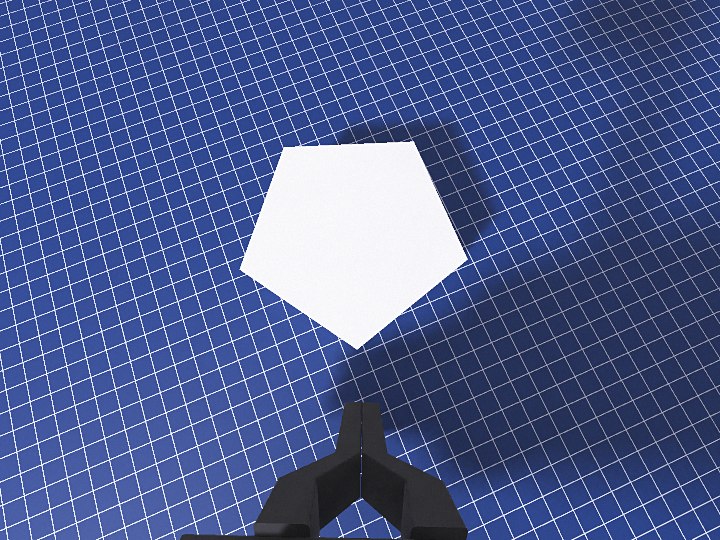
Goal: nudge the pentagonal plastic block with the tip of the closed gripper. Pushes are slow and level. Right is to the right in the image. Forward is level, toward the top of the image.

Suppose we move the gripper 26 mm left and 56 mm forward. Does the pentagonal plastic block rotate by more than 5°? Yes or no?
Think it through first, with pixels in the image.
The push goes from [361, 424] to [299, 283].
In the image, it goes mostly up.
The center of mass is at [353, 242].
The push's line passes left of the center of mass.
Pushing up, left of the center of mass, turns it clockwise.
Answer: Yes
